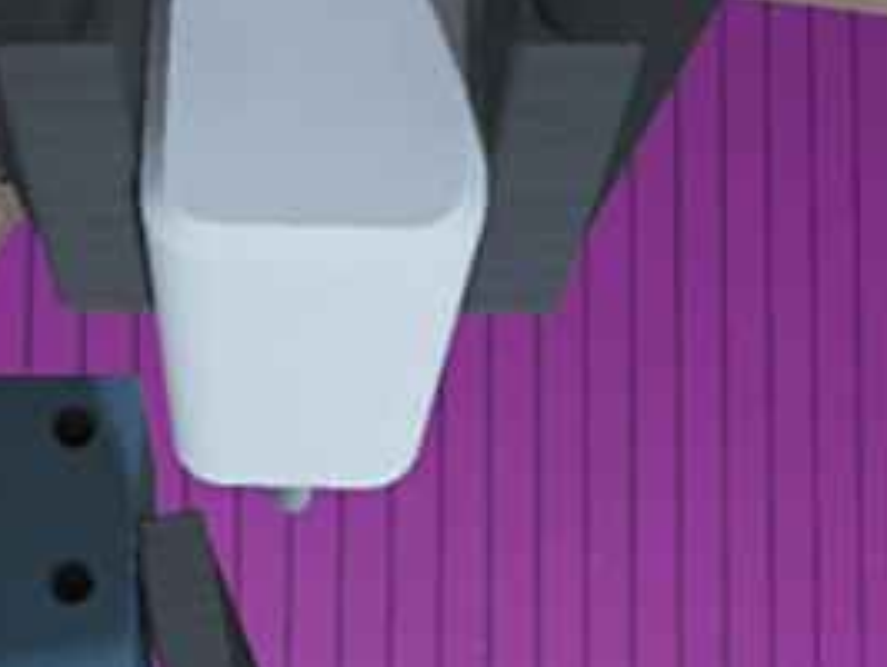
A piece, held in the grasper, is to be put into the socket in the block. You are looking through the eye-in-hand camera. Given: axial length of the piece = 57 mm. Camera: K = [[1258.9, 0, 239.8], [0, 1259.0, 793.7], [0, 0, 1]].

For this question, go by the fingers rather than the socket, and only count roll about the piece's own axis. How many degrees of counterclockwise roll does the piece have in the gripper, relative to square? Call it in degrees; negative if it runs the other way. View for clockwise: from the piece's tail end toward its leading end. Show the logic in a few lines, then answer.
Across its leading end, its midline runs from (274, 419) to (310, 420)
Square in the fingers, that would run from (274, 419) to (310, 420)
So it's rolled about 0°
Answer: 0

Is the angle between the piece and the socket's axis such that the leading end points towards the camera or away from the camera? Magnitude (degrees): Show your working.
Leading end at (292, 419)
50 mm back along its center line: (312, 113)
If it were straight, that would be at (312, 166)
The difference has a component of 54.0 px away from the camera
At about 12.25 px/mm, that's 54.0 / 12.25 = 4.4 mm
Its tail end leans asin(4.4 / 50) = 5° that way, so its leading end points towards the camera
Answer: 5 deg towards

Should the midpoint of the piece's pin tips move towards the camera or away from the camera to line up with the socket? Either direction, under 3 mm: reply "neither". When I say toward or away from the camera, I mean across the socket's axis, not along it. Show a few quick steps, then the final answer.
Leading end at (292, 419), socket at (73, 504)
Gap along the axis ≈ 2.8 mm
Pushed straight in, it lands at (291, 428)
Its miss has a component of 40.6 px away from the camera
Scale that way ≈ 8.18 px/mm
Offset = 40.6 / 8.18 = 5.0 mm
Answer: Towards

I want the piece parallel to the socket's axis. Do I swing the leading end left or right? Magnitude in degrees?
1 deg right

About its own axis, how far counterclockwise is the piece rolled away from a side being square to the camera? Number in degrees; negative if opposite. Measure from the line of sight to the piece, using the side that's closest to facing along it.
2

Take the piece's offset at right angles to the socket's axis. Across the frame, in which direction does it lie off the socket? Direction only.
right

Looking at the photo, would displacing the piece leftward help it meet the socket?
Yes

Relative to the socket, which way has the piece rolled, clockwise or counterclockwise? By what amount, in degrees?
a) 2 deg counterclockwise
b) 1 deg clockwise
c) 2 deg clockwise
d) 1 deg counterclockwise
c

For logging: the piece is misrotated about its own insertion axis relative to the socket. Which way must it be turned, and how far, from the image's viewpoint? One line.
counterclockwise 2 degrees

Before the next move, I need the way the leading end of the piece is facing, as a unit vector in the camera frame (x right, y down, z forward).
[0.01, 0.18, 0.98]

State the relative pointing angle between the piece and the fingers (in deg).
5

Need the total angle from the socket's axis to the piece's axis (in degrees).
5
